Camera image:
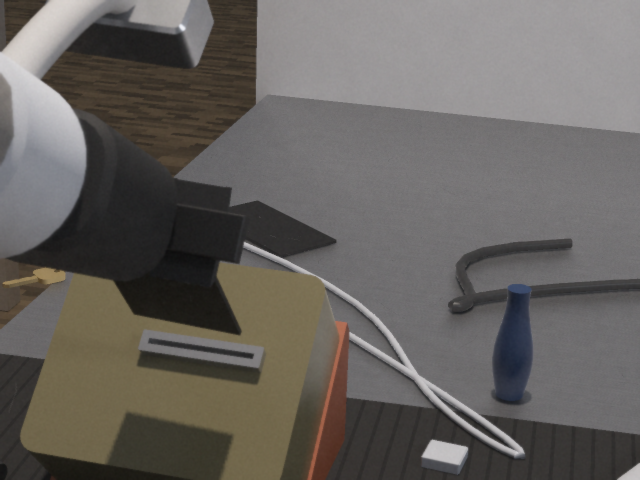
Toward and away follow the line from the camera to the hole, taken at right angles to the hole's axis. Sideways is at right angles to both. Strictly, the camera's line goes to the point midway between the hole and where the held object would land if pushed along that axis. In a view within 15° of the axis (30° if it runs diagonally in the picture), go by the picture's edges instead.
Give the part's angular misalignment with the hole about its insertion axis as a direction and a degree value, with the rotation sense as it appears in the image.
clockwise 3 deg
